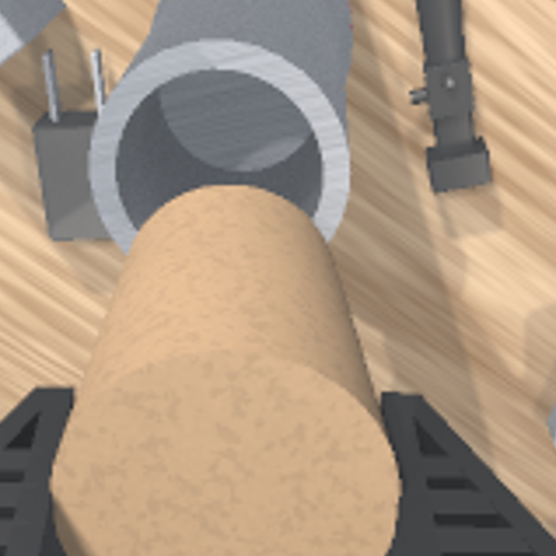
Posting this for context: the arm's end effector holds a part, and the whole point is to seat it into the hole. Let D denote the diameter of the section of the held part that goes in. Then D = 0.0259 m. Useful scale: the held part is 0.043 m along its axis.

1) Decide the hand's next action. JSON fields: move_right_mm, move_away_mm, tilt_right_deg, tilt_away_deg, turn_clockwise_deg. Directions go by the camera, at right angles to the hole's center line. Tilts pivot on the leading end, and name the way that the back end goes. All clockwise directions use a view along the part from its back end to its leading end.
{"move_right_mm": -4.0, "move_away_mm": -4.9, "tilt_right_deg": -3, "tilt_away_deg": 1, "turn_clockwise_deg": 0}

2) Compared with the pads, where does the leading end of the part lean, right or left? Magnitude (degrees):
0.0 degrees
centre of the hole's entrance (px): [219, 176]
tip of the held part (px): [230, 289]
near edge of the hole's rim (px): [240, 71]
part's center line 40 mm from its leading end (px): [225, 488]
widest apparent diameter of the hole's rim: 210 px
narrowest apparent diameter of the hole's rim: 201 px
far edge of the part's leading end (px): [209, 381]
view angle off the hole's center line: 18.9 degrees
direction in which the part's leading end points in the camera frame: [0.00, -0.53, 0.85]
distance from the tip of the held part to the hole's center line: 6.3 mm
